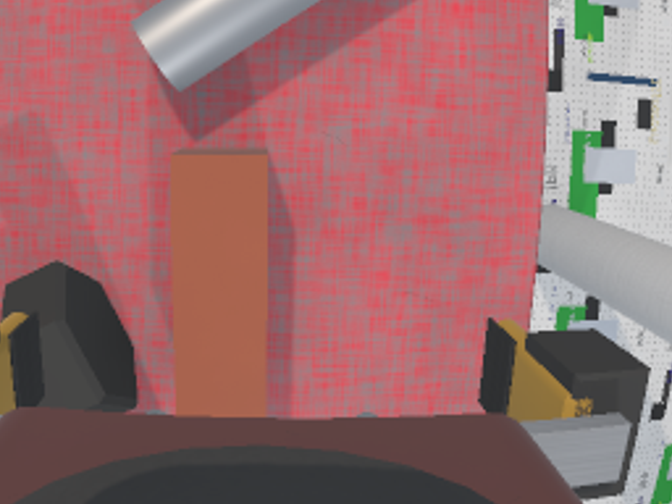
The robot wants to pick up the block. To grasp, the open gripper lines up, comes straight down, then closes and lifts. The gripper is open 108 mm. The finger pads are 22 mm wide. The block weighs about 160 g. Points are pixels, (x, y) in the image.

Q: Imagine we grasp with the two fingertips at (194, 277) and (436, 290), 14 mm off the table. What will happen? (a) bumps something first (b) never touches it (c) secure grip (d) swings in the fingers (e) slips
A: a
